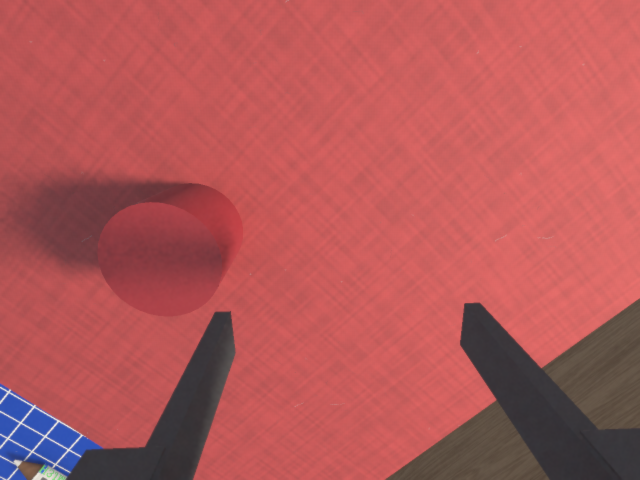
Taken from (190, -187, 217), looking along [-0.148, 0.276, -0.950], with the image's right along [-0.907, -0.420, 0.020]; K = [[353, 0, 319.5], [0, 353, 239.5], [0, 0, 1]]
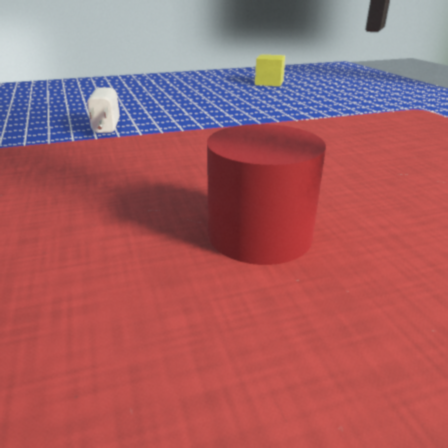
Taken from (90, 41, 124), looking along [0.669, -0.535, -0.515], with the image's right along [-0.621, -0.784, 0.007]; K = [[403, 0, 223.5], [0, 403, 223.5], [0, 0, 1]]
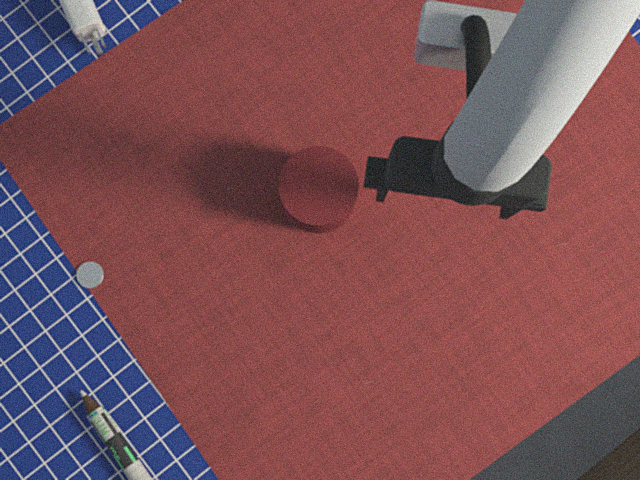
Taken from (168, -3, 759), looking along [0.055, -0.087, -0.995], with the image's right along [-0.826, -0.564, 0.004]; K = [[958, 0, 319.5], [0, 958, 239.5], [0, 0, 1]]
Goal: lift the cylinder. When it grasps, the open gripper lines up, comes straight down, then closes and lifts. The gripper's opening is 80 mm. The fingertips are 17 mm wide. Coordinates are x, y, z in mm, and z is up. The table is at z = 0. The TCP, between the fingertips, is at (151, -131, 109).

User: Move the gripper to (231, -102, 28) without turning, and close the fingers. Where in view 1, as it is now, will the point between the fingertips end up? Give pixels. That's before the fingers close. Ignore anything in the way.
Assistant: (182, 238)

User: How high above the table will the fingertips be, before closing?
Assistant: 28 mm

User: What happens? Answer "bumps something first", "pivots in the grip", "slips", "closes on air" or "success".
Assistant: success
